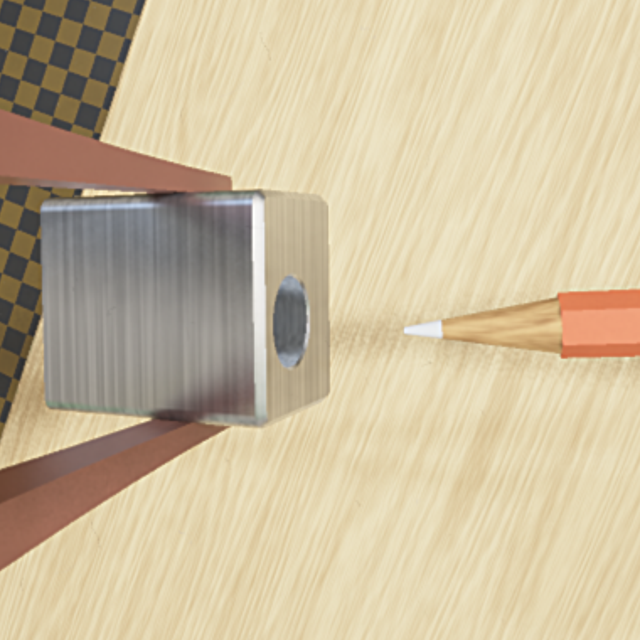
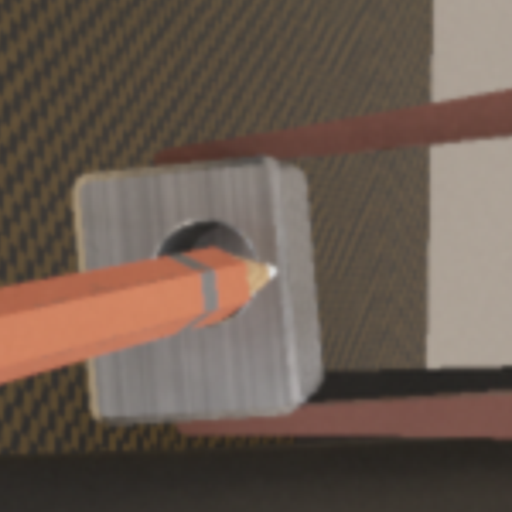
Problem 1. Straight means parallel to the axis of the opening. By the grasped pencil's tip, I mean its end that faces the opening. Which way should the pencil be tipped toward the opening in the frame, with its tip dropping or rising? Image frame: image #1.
rising
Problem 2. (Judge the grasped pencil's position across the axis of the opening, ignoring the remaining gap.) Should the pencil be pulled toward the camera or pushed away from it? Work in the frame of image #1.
pushed
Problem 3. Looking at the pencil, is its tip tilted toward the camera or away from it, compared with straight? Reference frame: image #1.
toward
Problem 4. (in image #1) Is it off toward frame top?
No
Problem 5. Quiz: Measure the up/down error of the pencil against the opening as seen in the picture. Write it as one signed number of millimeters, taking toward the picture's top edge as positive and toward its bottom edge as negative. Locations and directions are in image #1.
-0.8 mm
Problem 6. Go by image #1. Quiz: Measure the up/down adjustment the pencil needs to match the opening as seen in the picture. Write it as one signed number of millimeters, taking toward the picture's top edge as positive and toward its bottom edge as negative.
+0.8 mm
